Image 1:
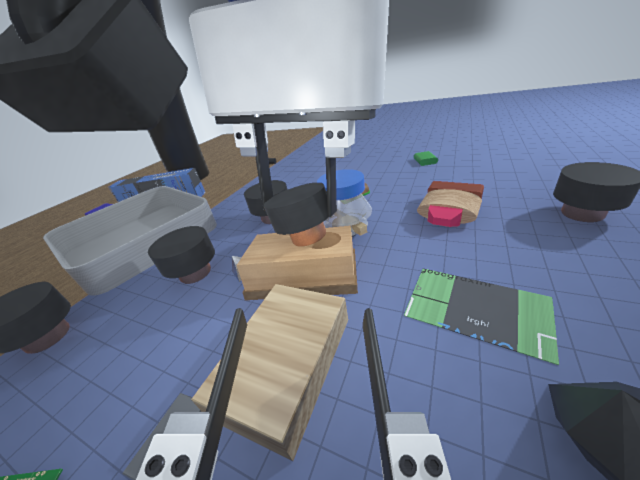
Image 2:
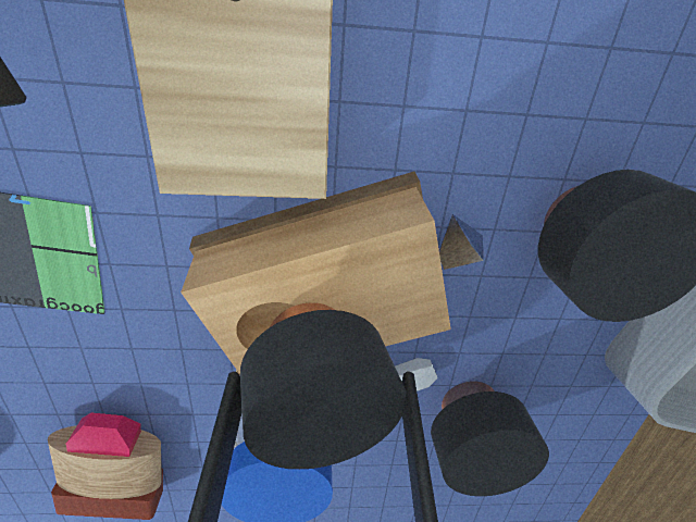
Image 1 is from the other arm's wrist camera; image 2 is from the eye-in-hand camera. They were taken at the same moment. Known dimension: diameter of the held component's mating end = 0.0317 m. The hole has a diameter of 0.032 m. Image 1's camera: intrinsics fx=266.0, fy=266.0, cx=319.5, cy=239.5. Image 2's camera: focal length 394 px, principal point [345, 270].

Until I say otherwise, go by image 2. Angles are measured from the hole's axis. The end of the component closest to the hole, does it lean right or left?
It leans left.

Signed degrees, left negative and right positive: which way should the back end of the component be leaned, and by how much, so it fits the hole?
-9°

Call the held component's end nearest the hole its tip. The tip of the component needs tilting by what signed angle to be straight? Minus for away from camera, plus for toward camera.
+3°

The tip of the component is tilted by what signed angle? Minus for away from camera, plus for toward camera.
-3°

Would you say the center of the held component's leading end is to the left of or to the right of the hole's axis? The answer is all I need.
right

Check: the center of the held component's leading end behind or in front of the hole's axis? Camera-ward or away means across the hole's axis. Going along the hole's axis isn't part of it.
in front
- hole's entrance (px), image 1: [323, 239]
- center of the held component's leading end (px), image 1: [309, 237]
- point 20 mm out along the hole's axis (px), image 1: [319, 219]
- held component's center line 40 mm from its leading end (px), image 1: [294, 195]
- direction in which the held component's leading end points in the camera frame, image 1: [0.31, 0.86, 0.41]
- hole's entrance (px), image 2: [276, 331]
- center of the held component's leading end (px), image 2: [306, 332]
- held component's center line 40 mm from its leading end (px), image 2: [328, 417]
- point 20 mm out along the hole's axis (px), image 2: [274, 371]
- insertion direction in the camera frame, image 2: [-0.10, -0.61, 0.79]
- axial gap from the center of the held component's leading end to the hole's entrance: 2.6 mm
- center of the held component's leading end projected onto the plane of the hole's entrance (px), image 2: [306, 327]
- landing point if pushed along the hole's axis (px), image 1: [310, 240]
